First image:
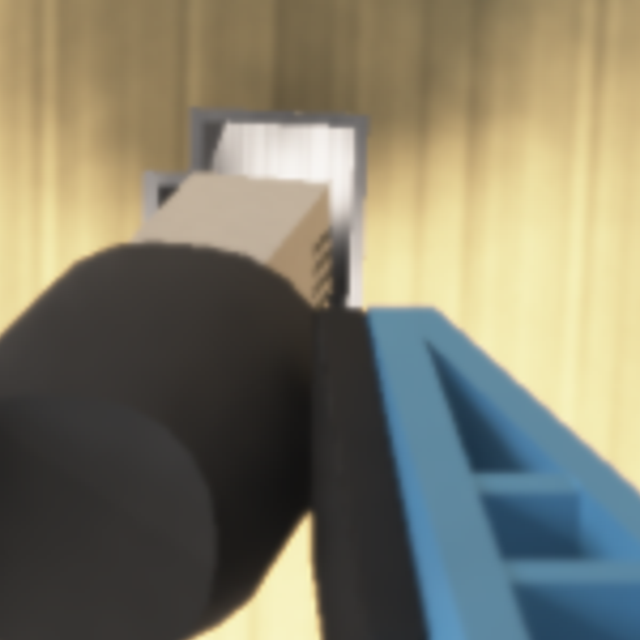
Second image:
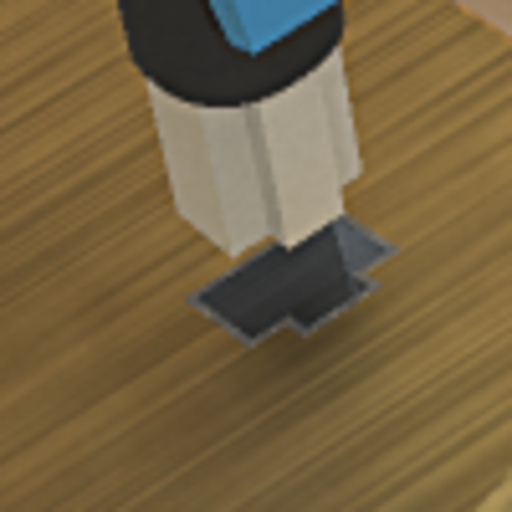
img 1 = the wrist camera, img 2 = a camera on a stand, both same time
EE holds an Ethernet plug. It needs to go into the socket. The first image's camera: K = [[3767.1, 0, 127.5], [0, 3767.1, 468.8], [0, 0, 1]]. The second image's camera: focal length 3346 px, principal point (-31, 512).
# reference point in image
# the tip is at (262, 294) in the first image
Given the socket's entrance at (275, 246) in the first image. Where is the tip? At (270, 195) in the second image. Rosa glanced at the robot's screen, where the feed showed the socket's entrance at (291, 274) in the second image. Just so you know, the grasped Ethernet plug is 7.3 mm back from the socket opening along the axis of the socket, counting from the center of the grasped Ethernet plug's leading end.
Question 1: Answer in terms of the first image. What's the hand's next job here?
Tilt the Ethernet plug's tail end 8.0° right and 2.2° towards the camera, pivoting on its tip. Then slide it straight in.
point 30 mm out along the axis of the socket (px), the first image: (214, 451)
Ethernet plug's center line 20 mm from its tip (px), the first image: (153, 429)
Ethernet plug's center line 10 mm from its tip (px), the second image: (248, 91)
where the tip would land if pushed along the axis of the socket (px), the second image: (293, 273)
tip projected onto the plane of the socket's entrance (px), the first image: (275, 250)

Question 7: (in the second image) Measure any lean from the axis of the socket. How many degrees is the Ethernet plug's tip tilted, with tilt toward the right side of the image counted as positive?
-3.6°

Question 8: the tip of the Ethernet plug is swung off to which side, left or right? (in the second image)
left
